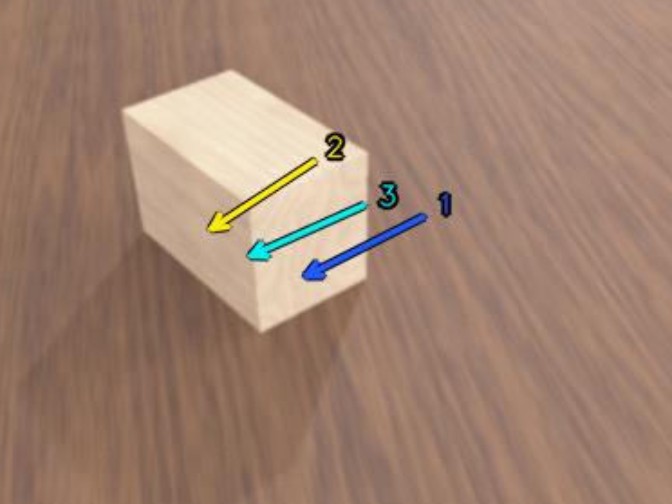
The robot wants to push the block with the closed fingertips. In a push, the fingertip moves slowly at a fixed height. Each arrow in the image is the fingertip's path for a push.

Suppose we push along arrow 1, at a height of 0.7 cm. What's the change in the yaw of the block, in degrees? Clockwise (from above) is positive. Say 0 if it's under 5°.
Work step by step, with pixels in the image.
The push goes from [423, 216] to [306, 275].
In the image, it goes mostly left.
The center of mass is at [245, 194]. Projected to the push's height, it's at [249, 240].
The push's line passes below the center of mass.
Pushing left, below the center of mass, turns it clockwise.
Answer: 21
